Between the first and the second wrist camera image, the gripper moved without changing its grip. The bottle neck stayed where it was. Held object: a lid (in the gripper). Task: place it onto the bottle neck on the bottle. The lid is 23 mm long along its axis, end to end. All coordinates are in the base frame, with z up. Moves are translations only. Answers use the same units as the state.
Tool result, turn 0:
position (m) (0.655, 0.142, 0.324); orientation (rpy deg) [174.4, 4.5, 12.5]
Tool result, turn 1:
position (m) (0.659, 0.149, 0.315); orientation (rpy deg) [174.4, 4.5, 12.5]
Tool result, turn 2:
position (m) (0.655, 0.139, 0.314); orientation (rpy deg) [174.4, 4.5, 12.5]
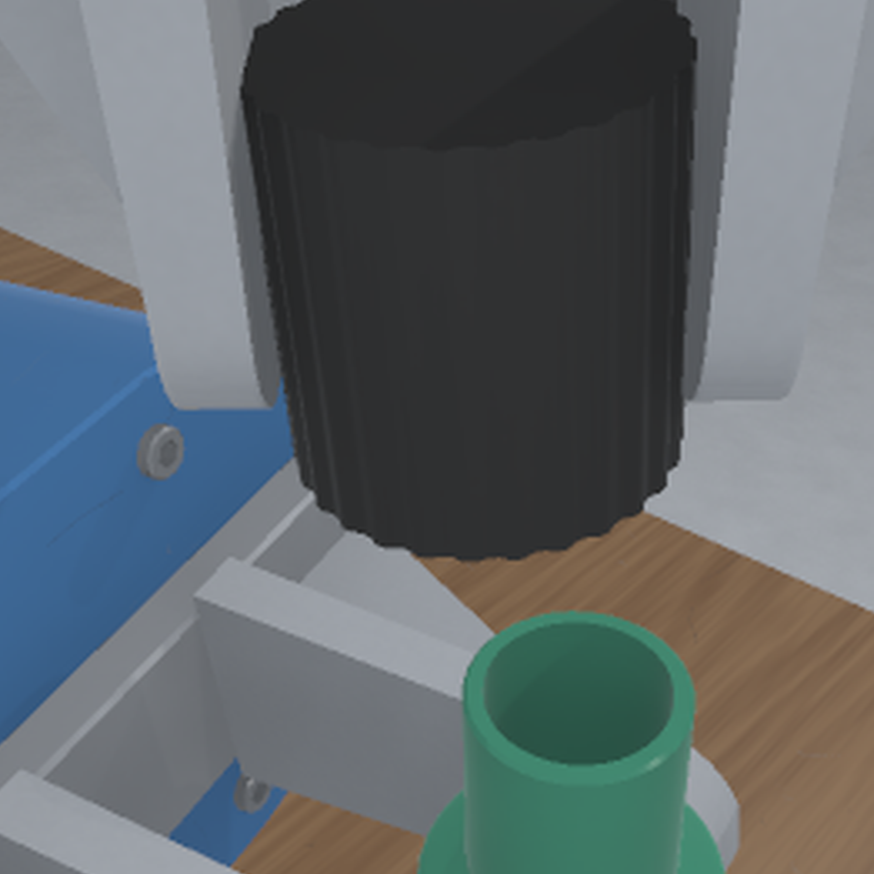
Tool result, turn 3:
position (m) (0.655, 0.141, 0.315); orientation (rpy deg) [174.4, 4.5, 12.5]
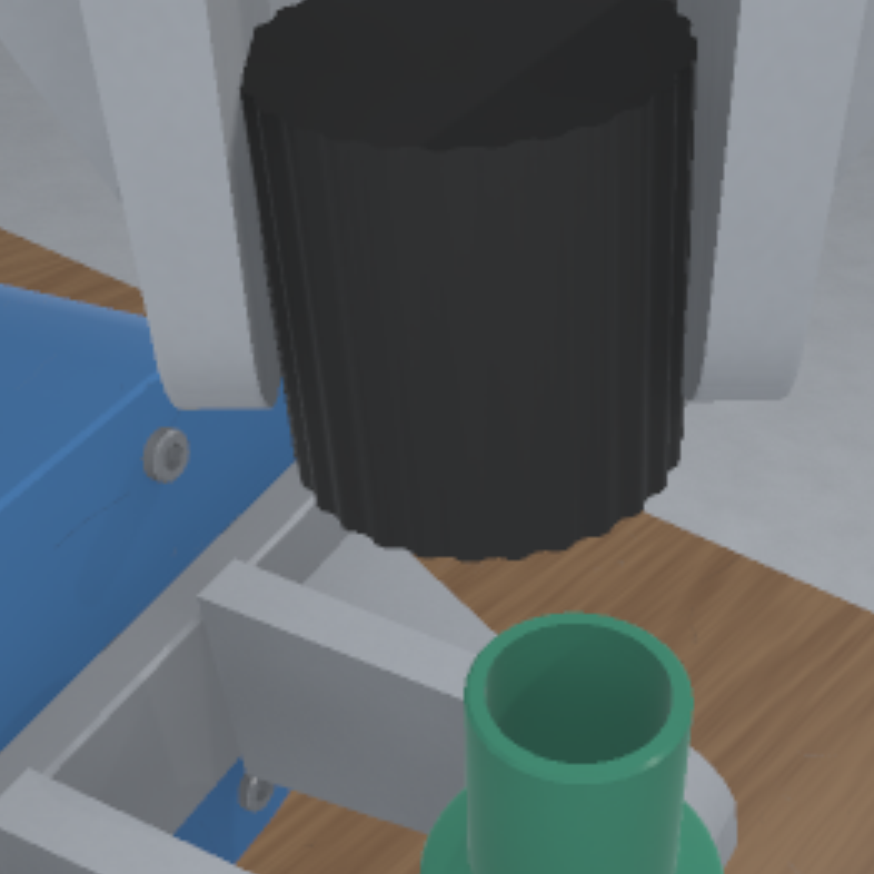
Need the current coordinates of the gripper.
(0.655, 0.141, 0.315)
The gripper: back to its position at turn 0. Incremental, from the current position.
(0.000, 0.001, 0.009)
